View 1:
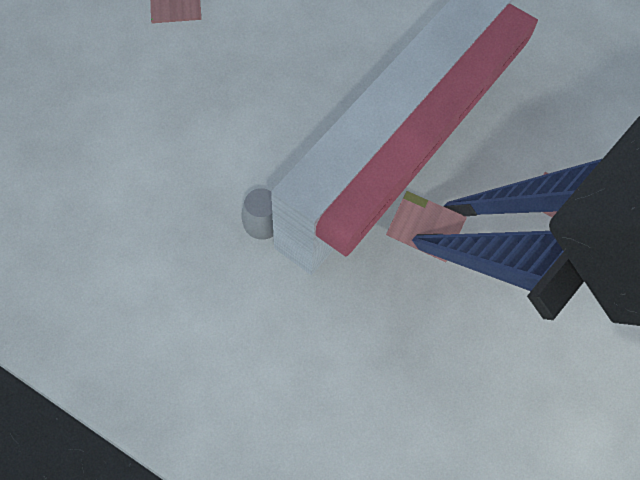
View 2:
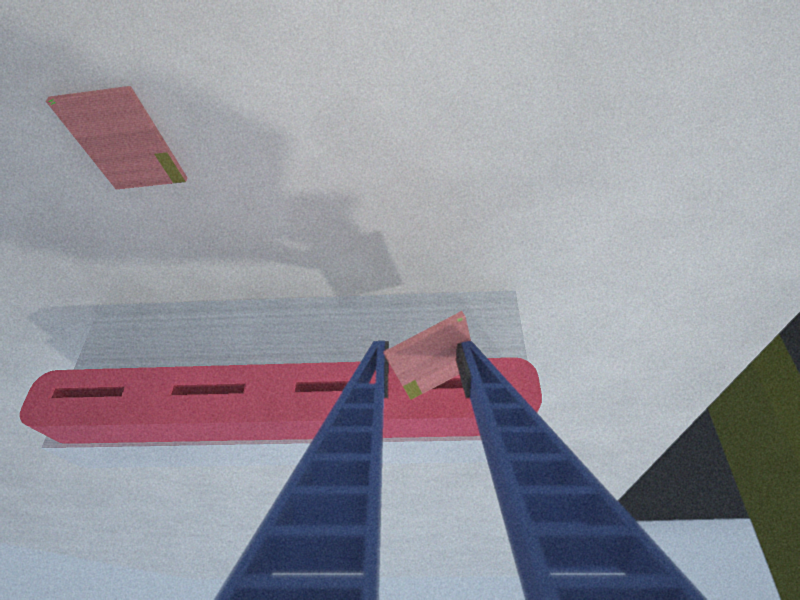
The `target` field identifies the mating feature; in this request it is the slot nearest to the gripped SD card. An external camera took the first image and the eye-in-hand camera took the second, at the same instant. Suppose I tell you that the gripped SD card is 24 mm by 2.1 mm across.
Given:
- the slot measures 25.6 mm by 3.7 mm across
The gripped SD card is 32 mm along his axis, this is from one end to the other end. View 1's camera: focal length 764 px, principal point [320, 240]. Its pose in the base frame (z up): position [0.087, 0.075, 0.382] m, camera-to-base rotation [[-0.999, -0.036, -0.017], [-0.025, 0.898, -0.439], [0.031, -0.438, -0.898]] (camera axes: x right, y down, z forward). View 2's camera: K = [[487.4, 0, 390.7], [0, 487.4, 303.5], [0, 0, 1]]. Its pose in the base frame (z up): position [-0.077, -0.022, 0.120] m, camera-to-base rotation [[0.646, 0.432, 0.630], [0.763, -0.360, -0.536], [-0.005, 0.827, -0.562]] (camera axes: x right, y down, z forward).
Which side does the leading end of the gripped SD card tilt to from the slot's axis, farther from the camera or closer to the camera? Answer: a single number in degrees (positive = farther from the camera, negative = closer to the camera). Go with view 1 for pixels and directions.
-3

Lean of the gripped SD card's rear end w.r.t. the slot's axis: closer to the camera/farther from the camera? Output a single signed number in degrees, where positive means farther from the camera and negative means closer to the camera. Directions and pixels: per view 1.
3

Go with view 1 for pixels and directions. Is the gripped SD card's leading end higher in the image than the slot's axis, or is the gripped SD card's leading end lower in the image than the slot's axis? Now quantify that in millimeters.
higher, 6.6 mm

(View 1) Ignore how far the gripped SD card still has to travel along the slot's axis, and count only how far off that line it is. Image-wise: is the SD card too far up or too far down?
Too far up

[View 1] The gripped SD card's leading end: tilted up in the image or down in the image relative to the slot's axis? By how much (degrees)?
down, 10 degrees

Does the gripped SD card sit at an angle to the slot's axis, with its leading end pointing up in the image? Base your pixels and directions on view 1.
no

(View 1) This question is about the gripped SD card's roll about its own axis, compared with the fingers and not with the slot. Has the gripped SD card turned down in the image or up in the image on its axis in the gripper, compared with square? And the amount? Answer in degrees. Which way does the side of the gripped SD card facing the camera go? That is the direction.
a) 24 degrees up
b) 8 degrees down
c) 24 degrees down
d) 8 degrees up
c

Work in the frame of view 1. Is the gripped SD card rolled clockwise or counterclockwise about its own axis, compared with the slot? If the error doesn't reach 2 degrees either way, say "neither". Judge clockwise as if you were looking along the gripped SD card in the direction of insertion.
counterclockwise
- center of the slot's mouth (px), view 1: [376, 215]
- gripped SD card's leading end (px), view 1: [396, 212]
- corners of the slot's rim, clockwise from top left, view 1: [392, 196], [391, 200], [361, 235], [361, 232]
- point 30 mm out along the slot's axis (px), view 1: [427, 250]
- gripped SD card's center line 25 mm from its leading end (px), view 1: [443, 233]
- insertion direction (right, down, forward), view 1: [-0.79, -0.56, 0.25]
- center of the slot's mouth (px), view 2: [460, 382]
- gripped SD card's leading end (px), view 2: [442, 380]
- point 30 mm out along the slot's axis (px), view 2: [465, 337]
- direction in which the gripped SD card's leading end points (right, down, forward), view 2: [0.24, 0.52, 0.82]
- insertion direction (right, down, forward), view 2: [0.07, 0.56, 0.82]
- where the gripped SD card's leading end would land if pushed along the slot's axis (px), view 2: [442, 389]
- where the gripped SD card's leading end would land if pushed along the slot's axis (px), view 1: [384, 205]

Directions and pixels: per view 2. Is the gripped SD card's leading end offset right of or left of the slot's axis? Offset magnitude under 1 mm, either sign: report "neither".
left

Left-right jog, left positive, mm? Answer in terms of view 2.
-5.8 mm
